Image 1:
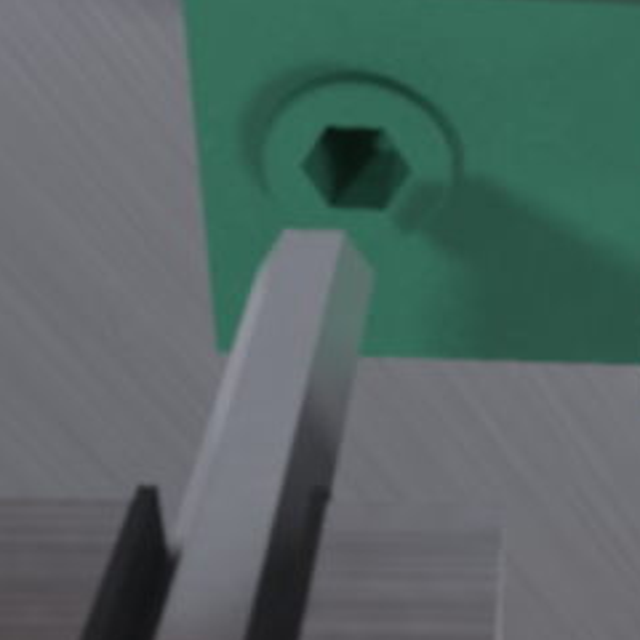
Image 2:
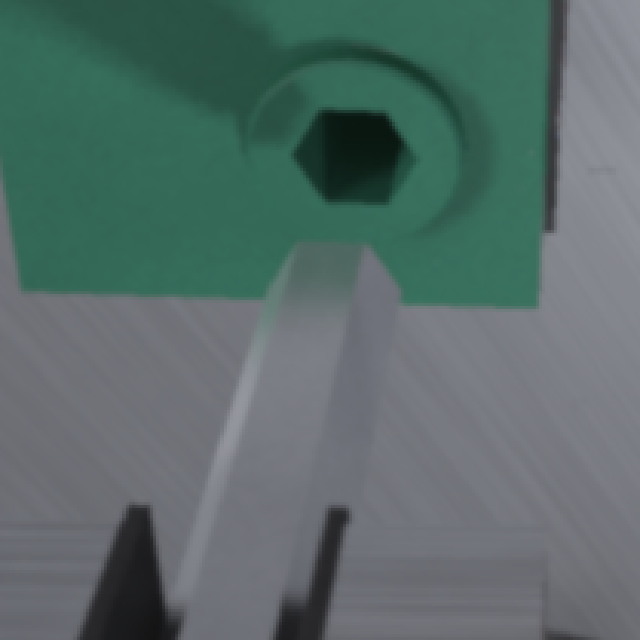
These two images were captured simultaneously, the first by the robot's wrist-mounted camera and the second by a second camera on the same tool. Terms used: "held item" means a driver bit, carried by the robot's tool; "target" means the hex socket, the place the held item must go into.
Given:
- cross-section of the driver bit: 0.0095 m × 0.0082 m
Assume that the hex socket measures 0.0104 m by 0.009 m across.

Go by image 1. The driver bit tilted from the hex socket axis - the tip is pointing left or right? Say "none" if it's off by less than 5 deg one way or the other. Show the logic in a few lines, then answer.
Tip at (317, 268)
30 mm back along its center line: (247, 536)
If it were straight, that would be at (247, 536)
The difference has a component of 0.0 px right
At about 15.97 px/mm, that's 0.0 / 15.97 = 0.0 mm
Its tail end leans asin(0.0 / 30) = 0° that way
Answer: none
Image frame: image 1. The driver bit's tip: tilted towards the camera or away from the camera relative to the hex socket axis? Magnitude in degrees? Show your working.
If it were straight, the driver bit would be seen about 36° from end-on
It's seen about 36° from end-on
Its tail end leans 36 - 36 = 0°
Answer: 0 deg
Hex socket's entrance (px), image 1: (356, 168)
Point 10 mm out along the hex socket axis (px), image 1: (341, 227)
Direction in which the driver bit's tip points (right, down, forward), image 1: [-0.04, -0.51, 0.86]
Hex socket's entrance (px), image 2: (354, 157)
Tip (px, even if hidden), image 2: (336, 284)
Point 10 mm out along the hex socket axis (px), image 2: (336, 225)
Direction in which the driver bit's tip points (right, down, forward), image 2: [-0.04, -0.51, 0.86]
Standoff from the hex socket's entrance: 16.9 mm
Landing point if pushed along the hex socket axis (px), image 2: (367, 163)
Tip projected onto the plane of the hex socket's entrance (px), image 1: (345, 164)
